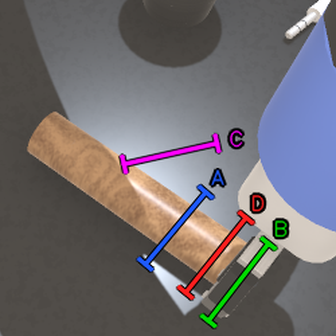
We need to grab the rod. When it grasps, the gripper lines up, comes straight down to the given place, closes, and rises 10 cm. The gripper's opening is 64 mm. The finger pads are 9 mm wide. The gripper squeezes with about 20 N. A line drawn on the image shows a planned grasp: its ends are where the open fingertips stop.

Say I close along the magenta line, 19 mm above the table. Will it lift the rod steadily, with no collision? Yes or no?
No
